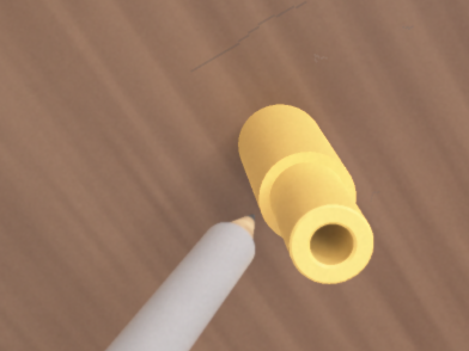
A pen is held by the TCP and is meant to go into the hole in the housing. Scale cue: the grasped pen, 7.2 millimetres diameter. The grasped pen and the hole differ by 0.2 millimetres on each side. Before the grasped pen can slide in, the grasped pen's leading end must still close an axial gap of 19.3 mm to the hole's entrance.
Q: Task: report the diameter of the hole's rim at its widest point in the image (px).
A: 44 px
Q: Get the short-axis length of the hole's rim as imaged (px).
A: 41 px
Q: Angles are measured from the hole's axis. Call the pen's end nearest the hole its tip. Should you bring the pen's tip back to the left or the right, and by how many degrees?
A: The left, 20°
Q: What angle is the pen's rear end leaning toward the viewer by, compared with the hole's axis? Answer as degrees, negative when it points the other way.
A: +6
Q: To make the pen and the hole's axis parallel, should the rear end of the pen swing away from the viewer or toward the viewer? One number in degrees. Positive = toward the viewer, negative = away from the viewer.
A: -6
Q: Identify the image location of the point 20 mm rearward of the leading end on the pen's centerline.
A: (214,266)
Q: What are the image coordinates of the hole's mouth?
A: (332,245)
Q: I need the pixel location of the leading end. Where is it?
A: (252,216)
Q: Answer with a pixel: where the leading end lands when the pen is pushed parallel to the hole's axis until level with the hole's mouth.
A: (239,179)
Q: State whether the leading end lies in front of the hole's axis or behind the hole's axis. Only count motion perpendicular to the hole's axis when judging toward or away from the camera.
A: in front
